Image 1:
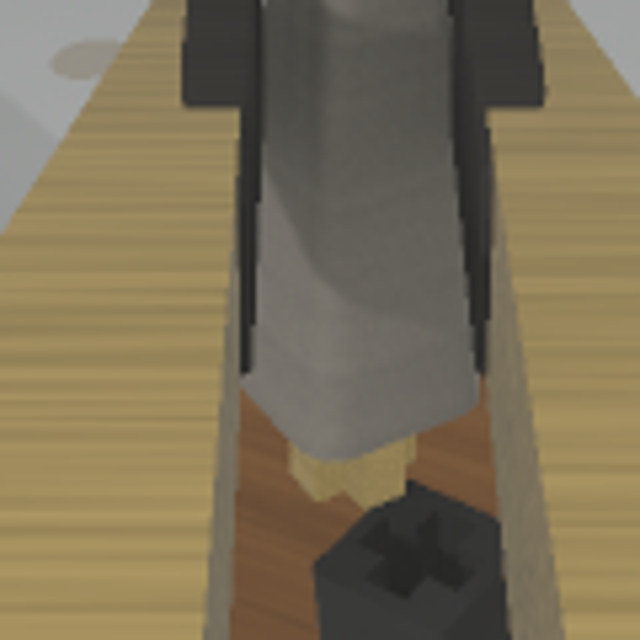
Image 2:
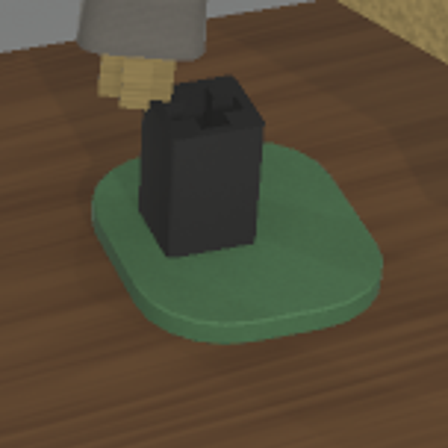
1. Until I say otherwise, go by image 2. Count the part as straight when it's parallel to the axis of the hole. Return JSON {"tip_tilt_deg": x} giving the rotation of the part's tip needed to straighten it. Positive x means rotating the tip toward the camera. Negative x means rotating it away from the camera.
{"tip_tilt_deg": -4}

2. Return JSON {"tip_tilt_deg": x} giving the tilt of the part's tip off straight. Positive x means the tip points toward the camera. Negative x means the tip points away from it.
{"tip_tilt_deg": 4}

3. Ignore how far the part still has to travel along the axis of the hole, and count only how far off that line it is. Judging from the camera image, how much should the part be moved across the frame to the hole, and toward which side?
8.7 mm toward the right

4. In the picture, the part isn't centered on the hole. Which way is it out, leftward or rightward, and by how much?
Leftward, 8.7 mm

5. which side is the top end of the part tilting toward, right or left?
right

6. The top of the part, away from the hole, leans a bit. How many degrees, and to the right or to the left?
3° to the right

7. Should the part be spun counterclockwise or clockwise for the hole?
Counterclockwise

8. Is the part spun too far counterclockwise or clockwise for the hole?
Clockwise

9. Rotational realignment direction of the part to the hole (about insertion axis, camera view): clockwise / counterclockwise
counterclockwise
